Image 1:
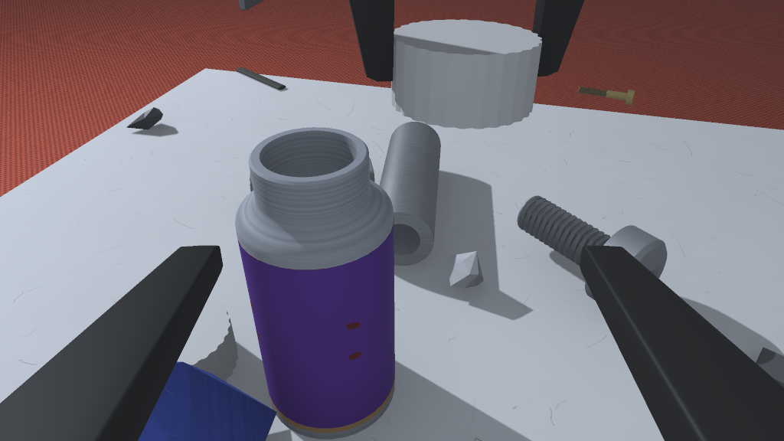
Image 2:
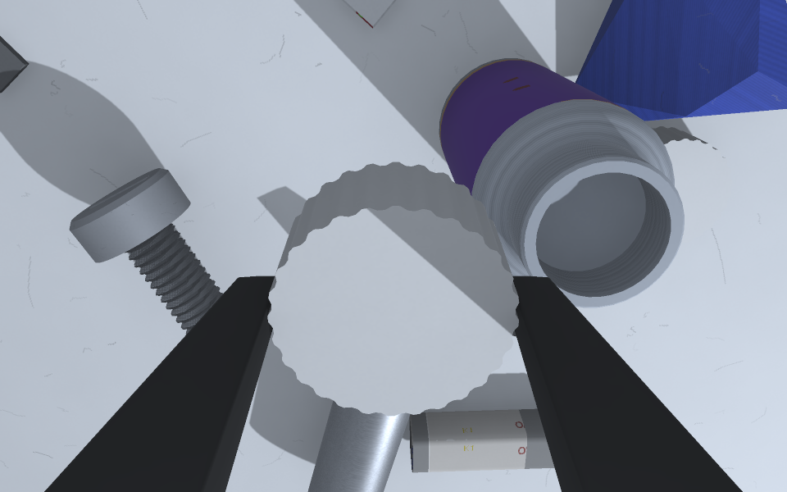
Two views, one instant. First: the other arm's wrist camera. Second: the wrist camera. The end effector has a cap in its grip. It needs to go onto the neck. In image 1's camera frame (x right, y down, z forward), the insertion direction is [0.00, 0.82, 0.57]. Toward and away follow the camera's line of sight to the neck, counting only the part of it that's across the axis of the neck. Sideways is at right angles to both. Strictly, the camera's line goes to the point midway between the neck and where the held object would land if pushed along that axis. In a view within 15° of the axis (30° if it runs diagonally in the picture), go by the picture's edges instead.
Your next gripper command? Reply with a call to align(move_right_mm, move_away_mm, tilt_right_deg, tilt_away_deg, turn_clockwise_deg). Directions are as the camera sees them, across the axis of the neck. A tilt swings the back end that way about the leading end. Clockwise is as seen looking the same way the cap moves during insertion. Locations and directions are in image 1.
align(-44.4, -5.6, -1, -4, 0)
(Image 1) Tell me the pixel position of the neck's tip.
(309, 152)
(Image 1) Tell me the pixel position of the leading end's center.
(461, 102)
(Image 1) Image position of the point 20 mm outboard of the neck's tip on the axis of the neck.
(302, 87)
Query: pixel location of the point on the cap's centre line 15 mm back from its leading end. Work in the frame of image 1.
(465, 50)
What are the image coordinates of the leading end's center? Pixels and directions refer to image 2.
(393, 263)
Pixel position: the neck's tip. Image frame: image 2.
(603, 237)
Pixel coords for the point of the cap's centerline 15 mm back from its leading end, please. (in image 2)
(393, 307)
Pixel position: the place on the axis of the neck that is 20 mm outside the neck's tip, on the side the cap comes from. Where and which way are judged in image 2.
(641, 280)
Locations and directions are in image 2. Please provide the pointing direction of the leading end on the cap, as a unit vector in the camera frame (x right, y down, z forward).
[0.00, -0.46, 0.89]
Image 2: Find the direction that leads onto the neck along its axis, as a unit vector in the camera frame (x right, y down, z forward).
[-0.03, -0.41, 0.91]
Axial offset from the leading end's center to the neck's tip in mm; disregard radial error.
12.5 mm
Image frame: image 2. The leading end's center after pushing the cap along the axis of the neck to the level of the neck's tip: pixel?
(391, 237)
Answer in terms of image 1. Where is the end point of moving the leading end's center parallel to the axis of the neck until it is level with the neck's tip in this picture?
(458, 141)
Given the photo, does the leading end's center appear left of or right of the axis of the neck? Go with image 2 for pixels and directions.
Left
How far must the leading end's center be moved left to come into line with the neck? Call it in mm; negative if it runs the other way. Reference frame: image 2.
-39.6
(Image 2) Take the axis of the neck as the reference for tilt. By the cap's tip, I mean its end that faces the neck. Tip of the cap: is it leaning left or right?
Right.
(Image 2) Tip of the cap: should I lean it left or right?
Left.
